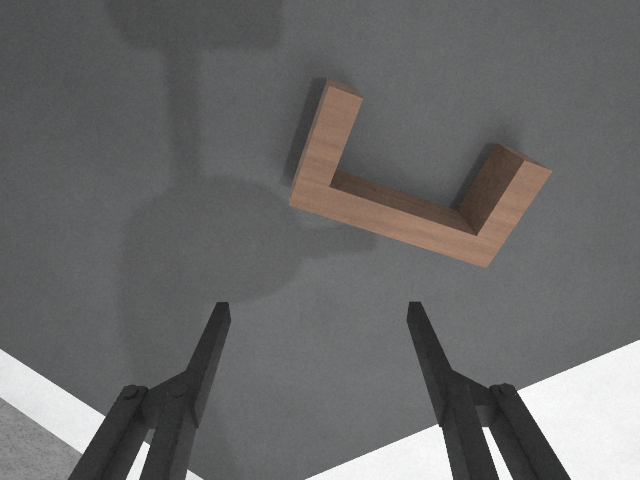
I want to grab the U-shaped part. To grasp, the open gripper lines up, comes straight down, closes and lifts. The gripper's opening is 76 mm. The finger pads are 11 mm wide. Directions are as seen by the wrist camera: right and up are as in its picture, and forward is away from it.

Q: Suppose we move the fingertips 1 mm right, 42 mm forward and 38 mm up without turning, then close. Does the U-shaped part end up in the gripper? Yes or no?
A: No
